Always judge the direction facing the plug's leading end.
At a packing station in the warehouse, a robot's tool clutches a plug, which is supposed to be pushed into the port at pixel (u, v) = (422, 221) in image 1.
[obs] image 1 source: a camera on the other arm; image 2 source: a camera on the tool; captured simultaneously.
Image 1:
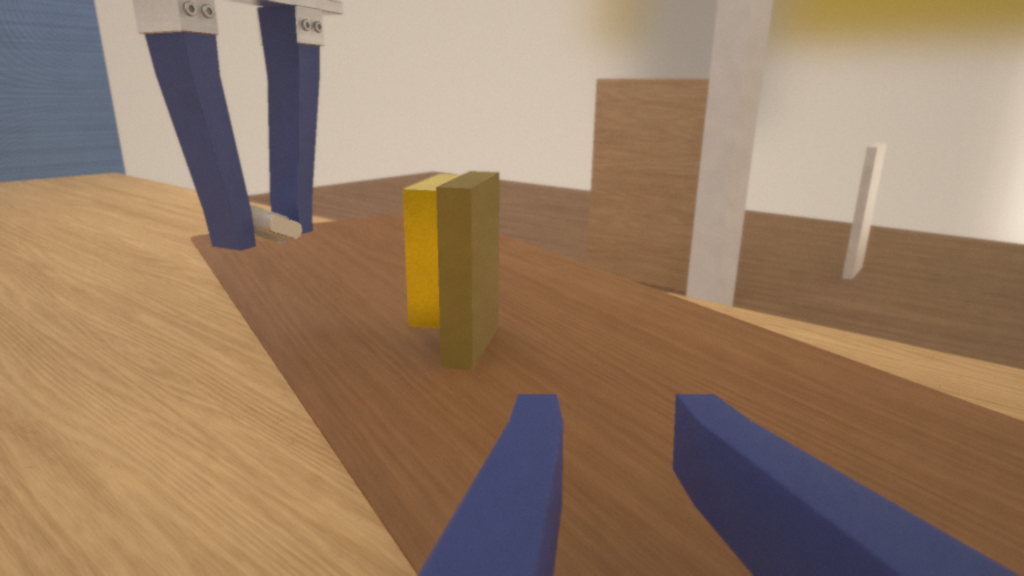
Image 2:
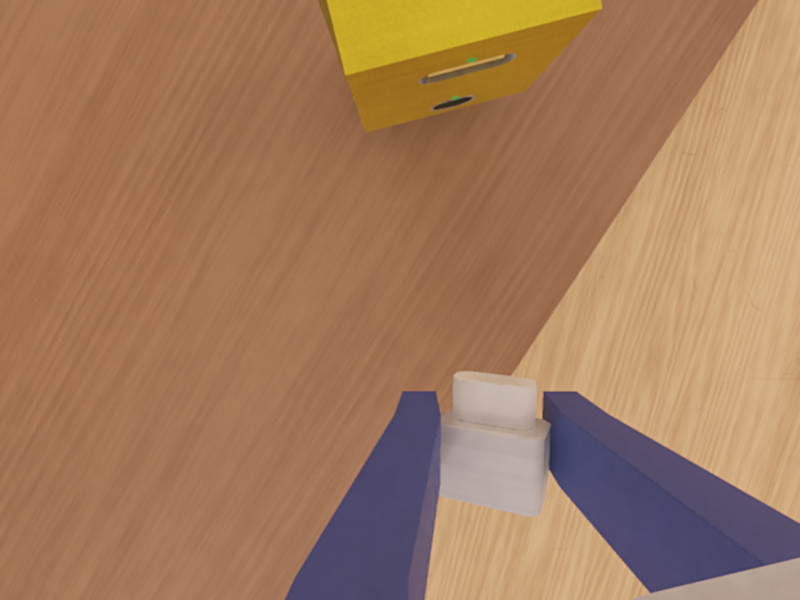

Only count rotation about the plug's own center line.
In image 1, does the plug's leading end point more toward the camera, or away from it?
Toward
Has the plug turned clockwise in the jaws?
Yes
